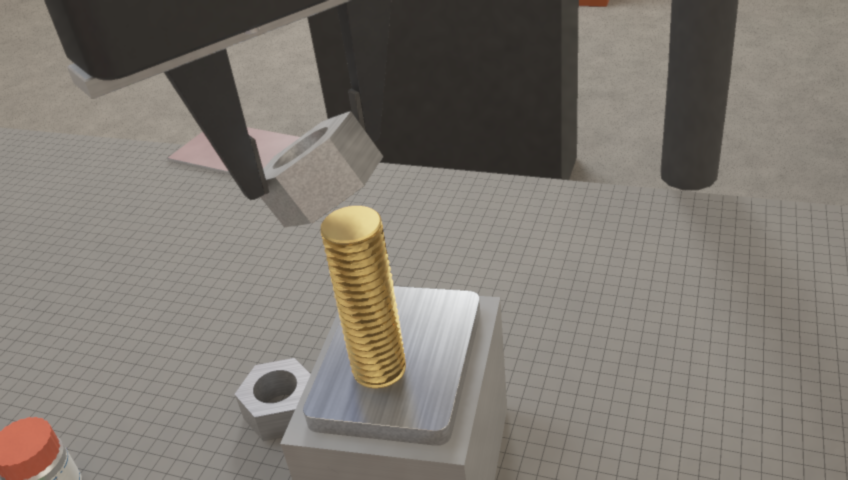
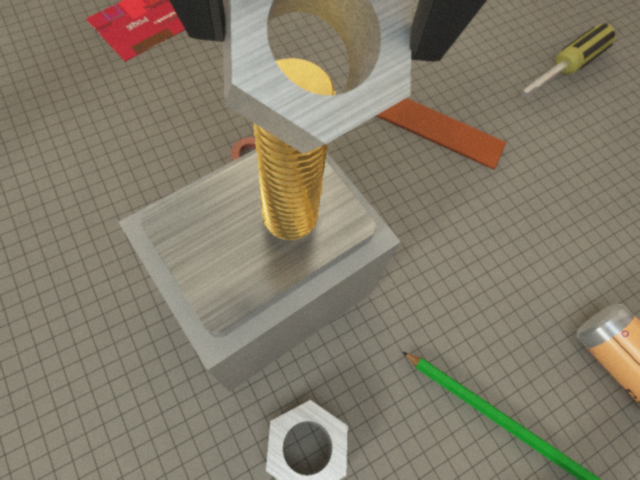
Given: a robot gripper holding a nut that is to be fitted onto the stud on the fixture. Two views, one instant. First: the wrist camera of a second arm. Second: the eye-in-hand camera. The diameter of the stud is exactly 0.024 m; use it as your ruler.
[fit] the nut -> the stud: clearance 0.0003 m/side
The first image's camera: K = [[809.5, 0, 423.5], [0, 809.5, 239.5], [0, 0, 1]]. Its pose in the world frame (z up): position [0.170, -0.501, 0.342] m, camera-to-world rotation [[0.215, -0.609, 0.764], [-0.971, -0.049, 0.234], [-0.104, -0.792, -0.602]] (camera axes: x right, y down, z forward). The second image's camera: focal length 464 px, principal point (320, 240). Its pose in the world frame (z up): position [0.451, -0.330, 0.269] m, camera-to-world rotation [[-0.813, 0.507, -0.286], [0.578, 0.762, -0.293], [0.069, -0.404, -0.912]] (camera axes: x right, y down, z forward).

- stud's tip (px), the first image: (350, 222)
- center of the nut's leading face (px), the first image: (333, 192)
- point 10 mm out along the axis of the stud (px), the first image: (346, 200)
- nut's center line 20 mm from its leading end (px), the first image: (300, 148)
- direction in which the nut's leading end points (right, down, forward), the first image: [0.55, 0.76, 0.34]
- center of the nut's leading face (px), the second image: (302, 63)
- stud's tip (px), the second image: (293, 88)
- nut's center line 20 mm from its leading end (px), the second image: (325, 35)
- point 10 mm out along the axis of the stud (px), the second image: (293, 61)
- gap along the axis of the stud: 13.1 mm
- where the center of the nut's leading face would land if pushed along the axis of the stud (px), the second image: (300, 99)
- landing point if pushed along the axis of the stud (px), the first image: (340, 221)
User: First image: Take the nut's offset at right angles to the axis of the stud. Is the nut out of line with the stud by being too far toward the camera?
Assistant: No
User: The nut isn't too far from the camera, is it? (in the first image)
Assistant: Yes, it is.
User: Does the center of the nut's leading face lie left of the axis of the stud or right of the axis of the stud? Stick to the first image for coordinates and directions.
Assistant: left
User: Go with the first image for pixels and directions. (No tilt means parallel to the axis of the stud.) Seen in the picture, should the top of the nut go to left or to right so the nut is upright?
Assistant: right
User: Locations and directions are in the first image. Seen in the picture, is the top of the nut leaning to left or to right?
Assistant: left
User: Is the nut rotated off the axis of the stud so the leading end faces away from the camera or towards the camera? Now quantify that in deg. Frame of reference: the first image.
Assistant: towards, 18 deg
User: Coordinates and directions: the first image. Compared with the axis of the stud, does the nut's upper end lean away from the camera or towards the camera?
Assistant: away
